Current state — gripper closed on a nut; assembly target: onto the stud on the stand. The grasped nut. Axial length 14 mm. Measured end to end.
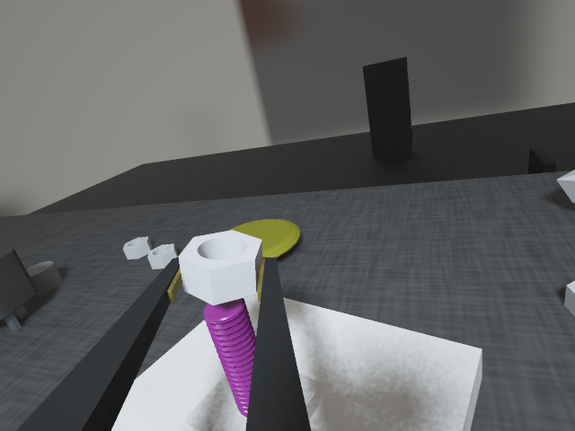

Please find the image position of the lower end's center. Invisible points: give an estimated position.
(225, 281)

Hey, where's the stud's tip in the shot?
(223, 305)

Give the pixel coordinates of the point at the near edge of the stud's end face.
(227, 316)

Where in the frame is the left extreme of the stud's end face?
(204, 313)

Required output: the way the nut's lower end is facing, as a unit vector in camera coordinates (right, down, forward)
[0.00, 0.92, 0.38]

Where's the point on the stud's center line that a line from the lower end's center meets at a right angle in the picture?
(216, 286)

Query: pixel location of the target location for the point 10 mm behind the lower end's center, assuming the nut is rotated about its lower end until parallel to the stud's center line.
(217, 257)

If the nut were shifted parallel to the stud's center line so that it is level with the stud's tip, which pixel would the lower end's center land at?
(231, 300)

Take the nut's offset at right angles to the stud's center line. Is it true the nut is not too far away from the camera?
No

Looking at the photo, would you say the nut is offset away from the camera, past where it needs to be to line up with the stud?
Yes

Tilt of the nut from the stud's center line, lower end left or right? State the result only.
Left

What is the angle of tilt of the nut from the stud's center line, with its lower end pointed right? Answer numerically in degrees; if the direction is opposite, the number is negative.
-11
